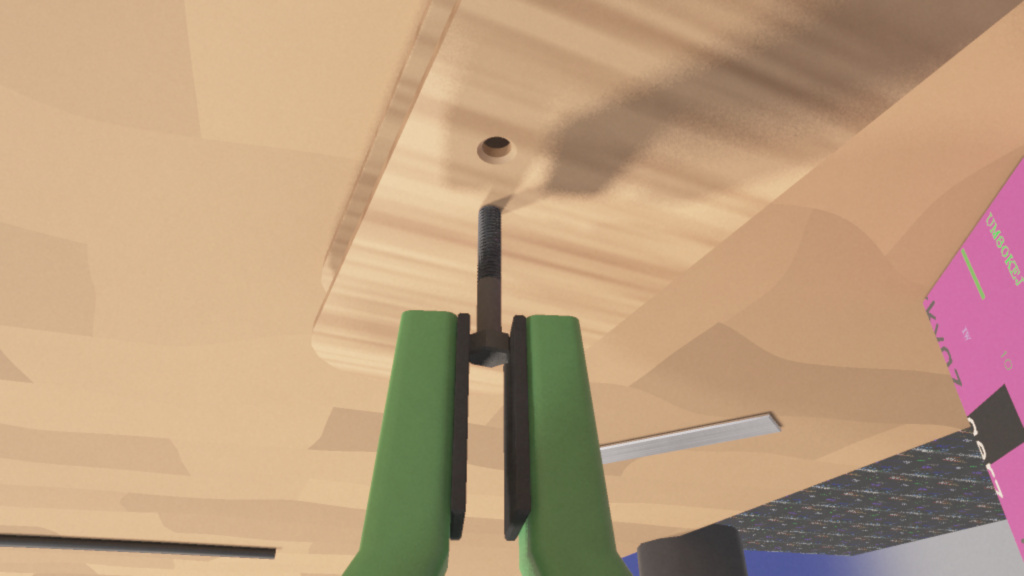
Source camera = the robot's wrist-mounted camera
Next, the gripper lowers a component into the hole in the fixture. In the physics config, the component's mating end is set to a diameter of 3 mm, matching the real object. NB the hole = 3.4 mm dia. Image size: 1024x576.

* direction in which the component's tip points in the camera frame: [-0.01, -0.85, 0.52]
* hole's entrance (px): (496, 151)
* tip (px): (489, 212)
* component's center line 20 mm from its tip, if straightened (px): (488, 353)
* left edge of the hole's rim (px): (482, 150)

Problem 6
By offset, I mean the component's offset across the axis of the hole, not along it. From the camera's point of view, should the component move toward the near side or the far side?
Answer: Toward the near side.

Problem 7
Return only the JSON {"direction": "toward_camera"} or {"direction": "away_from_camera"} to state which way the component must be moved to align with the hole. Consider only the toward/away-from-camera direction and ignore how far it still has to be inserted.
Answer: {"direction": "toward_camera"}

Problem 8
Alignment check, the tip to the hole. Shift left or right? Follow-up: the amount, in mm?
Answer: right, 0.8 mm

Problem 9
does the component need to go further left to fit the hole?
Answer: no
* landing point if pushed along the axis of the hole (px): (489, 211)
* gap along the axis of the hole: 0.2 mm
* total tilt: 0.0°
